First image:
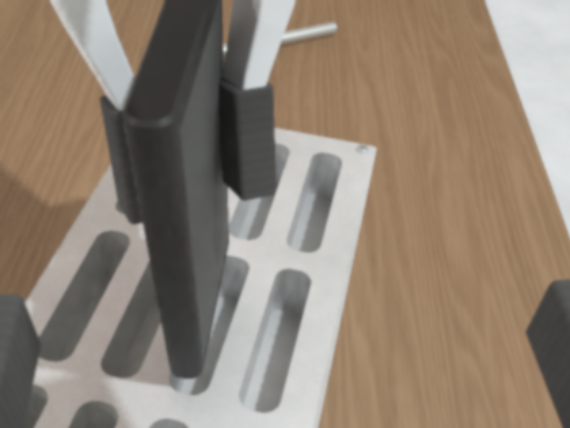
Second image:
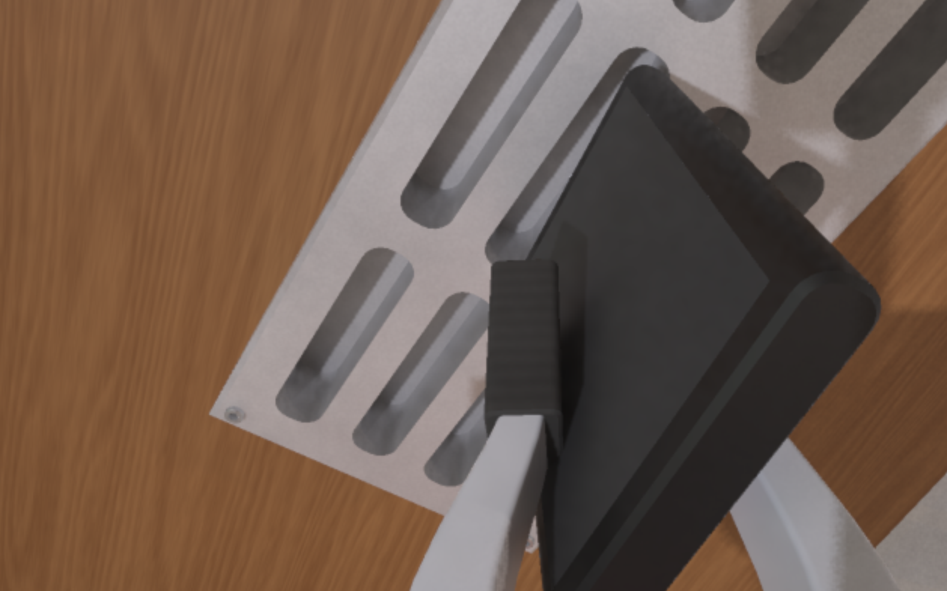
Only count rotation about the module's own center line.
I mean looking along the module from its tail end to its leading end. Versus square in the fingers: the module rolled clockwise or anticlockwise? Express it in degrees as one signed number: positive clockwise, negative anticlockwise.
29
